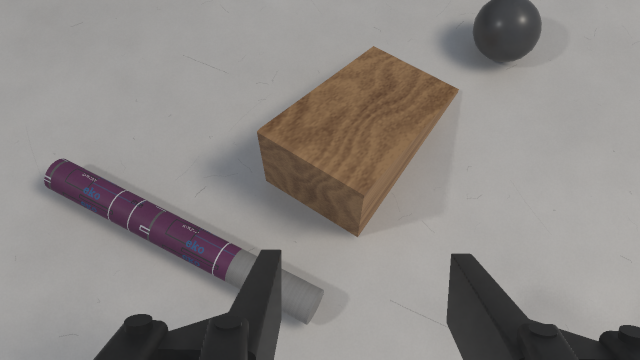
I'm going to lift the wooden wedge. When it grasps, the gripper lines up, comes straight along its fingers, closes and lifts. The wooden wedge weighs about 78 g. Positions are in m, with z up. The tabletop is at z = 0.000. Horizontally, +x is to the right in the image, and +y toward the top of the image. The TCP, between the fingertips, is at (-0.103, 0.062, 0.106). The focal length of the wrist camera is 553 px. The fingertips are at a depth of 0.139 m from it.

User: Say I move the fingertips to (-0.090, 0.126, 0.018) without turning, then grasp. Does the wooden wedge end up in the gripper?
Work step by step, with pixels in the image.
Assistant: Open fingertips: (327, 204) and (421, 206)
Their height above the table: 0.018 m
Way in: a finger hits the wooden wedge at (327, 188).
Answer: No
